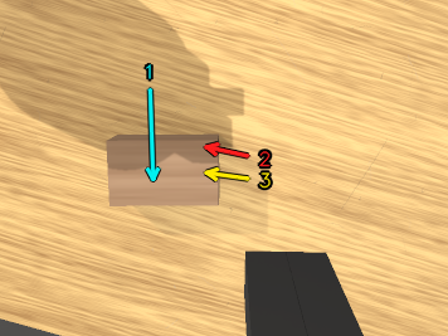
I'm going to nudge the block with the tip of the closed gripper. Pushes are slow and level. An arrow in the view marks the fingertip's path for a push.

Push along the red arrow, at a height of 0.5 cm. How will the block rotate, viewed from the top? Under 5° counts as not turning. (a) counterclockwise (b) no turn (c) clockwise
a
